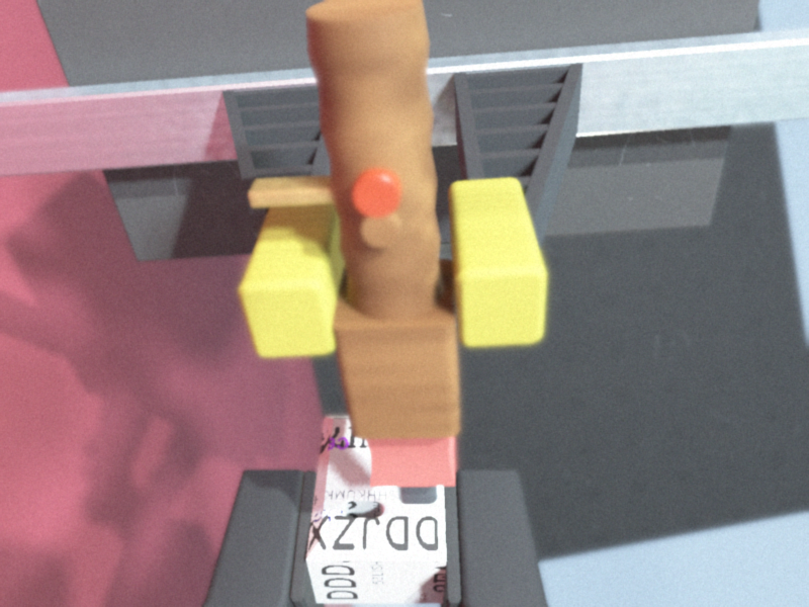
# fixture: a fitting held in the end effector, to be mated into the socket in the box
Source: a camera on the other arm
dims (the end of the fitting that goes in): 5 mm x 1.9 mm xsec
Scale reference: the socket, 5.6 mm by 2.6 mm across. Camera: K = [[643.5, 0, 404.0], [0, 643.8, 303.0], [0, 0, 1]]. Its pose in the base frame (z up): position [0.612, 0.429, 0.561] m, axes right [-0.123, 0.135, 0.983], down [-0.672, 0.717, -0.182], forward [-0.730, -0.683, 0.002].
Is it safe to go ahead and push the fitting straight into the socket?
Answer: No. Swing the fitting's rear end 4° to the right and 7° toward the viewer, pivoting on its leading end. Twist it 2° anticlockwise, as seen from its rear end. Move the fitting 7.2 mm to the left and 5.5 mm away from the viewer. Then guide it straight in.

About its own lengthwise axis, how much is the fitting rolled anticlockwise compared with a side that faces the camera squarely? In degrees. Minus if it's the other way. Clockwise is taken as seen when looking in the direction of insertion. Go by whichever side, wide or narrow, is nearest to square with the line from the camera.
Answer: -7

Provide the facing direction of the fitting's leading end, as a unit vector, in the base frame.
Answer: [-0.98, 0.18, -0.06]

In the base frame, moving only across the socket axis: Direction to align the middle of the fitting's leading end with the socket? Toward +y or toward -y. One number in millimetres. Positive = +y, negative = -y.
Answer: -6.0

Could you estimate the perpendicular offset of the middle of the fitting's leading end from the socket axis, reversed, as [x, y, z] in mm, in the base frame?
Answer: [0.5, -6.0, -6.8]

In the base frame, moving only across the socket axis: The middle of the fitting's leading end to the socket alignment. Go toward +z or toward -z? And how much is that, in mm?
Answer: -z, 6.8 mm

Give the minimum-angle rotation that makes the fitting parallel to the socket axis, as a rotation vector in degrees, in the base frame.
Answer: [-1, -3, 7]

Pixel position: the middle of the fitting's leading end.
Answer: [418, 498]

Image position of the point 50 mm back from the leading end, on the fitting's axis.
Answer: [373, 89]

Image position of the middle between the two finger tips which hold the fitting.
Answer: [393, 317]

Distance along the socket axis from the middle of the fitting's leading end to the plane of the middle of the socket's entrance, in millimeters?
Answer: 11.5 mm

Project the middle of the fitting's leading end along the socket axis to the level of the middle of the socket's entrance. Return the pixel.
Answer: [417, 542]

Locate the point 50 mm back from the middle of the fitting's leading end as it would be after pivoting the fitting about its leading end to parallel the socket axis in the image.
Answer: [424, 120]

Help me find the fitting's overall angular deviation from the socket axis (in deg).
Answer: 8°

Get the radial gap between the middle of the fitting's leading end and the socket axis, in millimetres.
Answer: 9.1 mm
